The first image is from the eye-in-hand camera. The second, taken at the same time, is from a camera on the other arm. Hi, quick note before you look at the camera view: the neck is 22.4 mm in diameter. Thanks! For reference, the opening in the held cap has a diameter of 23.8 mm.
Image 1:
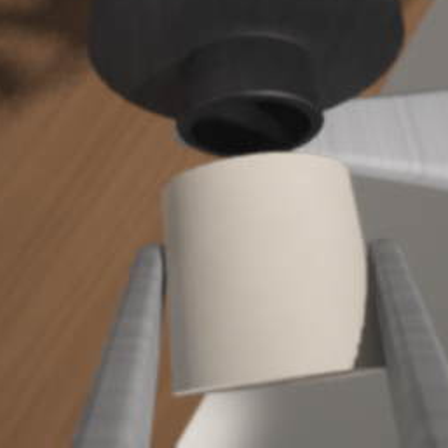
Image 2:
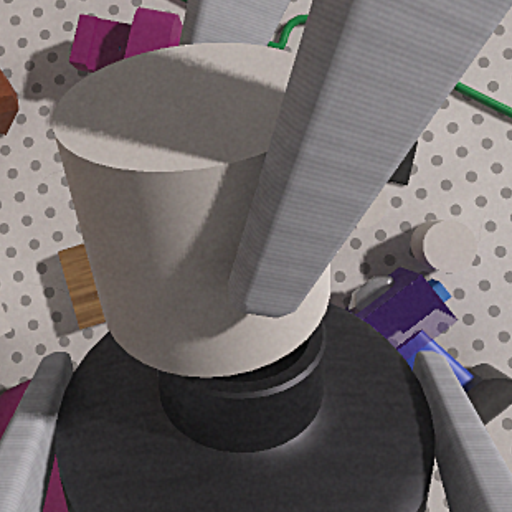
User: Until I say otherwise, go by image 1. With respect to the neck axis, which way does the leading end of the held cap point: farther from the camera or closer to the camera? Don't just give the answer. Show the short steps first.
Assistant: Leading end at (254, 185)
20 mm back along its center line: (273, 331)
If it were straight, that would be at (264, 330)
The difference has a component of 2.3 px farther from the camera
At about 1.48 px/mm, that's 2.3 / 1.48 = 1.6 mm
Its tail end leans asin(1.6 / 20) = 5° that way, so its leading end points closer to the camera
Answer: closer
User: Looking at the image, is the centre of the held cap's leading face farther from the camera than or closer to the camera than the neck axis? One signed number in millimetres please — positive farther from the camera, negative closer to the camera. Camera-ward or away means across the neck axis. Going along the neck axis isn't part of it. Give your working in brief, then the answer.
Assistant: Image 1: leading end at (254, 185), neck at (250, 129)
Image 2: leading end at (215, 285), neck at (238, 327)
Let g be the gap along the axis, d the offset away from image 1's camera, and s the offset to the right in image 1
s ≈ 0.1 mm
In image 1 it looks 8.2 mm out along the axis: 0.9 g + 0.44 d = 8.2
In image 2 it looks -2.7 mm across the axis (right is positive): -0.96 d + 0.29 s = -2.7
Solving: g = 7.7 mm, d = 2.8 mm
Answer: +2.8
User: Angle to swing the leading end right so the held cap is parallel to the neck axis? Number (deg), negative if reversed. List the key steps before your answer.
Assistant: Leading end at (254, 185)
20 mm back along its center line: (273, 331)
If it were straight, that would be at (264, 330)
The difference has a component of 10.0 px right
At about 7.58 px/mm, that's 10.0 / 7.58 = 1.3 mm
Its tail end leans asin(1.3 / 20) = 4° that way, so its leading end points left
Answer: +4
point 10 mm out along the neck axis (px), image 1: (254, 192)
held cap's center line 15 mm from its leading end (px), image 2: (201, 184)
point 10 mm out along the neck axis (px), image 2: (236, 264)
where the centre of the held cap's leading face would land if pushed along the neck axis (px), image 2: (217, 332)
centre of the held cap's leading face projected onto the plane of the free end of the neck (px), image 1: (251, 137)
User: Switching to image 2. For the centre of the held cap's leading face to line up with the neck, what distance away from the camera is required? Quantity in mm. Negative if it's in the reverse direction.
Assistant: +0.9
